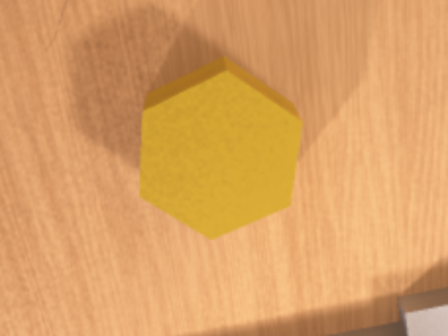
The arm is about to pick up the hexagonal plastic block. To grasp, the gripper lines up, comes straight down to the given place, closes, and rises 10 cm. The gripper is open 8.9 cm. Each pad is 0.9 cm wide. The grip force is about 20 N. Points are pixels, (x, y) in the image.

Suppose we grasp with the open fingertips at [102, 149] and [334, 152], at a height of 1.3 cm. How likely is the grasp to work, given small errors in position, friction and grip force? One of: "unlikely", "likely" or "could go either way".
likely
